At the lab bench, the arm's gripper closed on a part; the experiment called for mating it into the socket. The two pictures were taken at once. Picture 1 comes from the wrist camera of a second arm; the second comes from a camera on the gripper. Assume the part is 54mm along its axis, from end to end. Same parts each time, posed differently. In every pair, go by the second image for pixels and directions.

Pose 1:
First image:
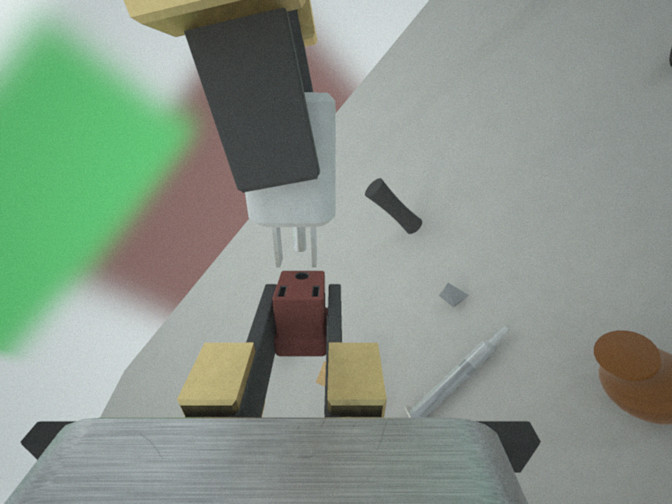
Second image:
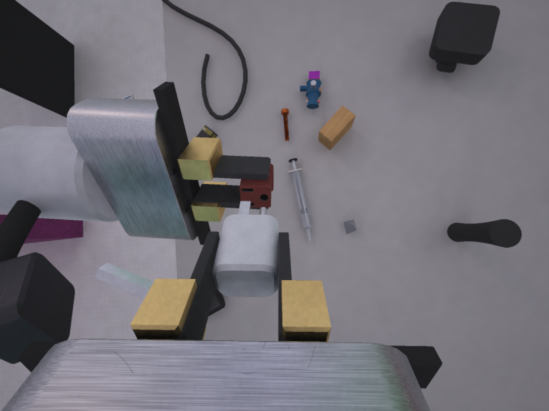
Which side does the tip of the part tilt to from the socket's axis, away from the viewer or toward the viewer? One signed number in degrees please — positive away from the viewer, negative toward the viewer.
0
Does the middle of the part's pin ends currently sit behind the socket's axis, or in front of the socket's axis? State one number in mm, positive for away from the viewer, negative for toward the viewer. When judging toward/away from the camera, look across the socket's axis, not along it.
0.0
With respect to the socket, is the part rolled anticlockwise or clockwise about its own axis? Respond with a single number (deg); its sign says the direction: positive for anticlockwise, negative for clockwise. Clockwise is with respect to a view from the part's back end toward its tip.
0
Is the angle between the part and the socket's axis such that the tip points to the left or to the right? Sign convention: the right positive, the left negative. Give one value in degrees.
0
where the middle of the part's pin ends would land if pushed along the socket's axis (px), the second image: (255, 197)
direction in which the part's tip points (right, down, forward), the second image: [0.01, -0.66, 0.75]

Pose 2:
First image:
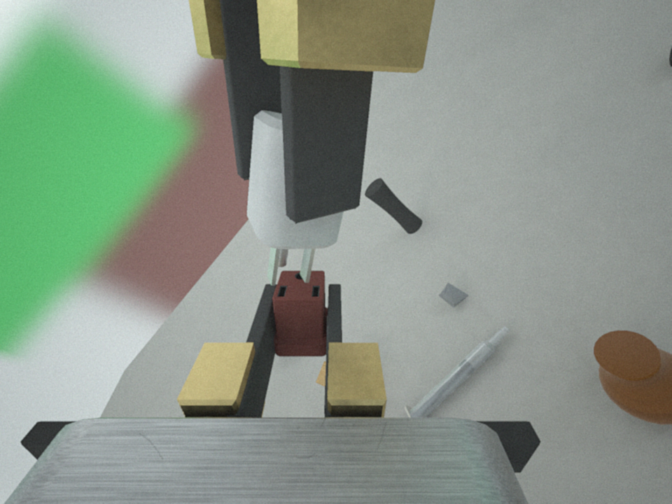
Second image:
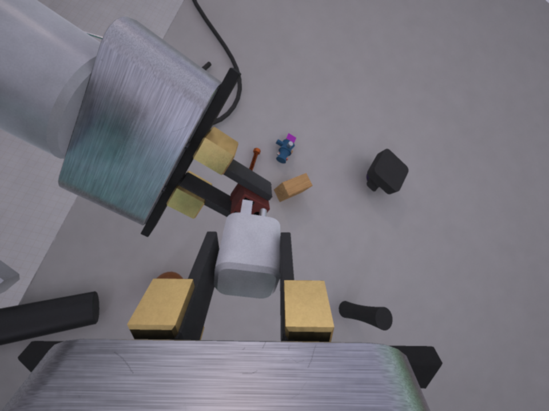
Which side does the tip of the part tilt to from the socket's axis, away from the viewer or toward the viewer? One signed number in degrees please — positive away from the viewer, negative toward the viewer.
-10
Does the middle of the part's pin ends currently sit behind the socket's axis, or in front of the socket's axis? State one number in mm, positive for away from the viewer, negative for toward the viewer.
-5.2
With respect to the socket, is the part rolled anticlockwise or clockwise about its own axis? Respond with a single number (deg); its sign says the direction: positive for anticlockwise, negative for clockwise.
25
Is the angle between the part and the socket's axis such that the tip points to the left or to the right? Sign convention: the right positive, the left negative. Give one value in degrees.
6
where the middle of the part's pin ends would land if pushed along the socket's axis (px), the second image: (254, 204)
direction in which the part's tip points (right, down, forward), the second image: [0.01, -0.66, 0.75]

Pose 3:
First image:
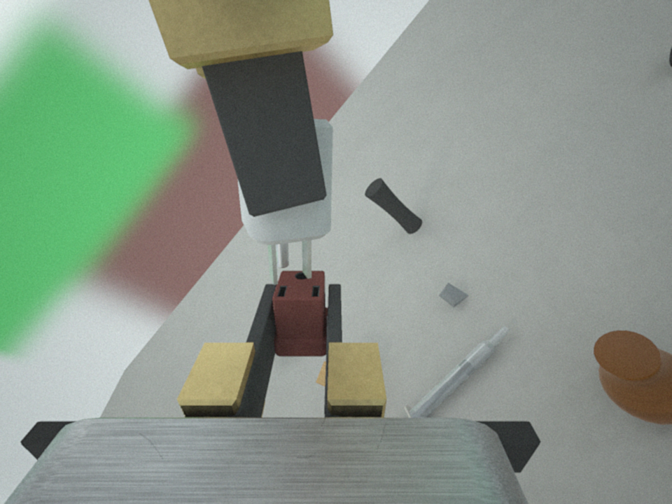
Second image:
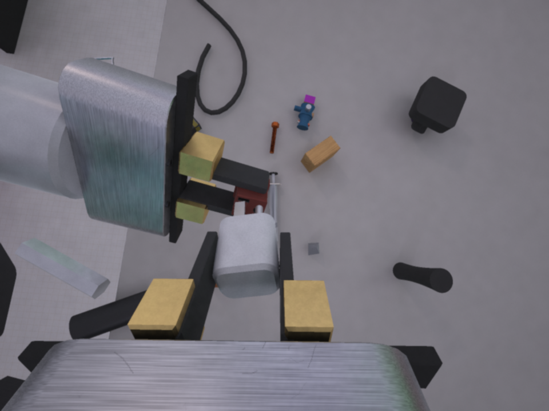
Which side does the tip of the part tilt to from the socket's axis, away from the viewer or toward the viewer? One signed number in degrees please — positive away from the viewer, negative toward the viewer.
-2
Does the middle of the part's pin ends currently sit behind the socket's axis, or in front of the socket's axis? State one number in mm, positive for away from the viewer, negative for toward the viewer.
-4.9
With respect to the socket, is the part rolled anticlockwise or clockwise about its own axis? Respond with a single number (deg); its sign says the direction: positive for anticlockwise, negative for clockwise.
24
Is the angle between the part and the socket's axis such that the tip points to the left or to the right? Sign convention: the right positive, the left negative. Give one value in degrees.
-3
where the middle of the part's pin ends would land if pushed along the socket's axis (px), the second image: (250, 203)
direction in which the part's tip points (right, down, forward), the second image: [-0.05, -0.67, 0.74]
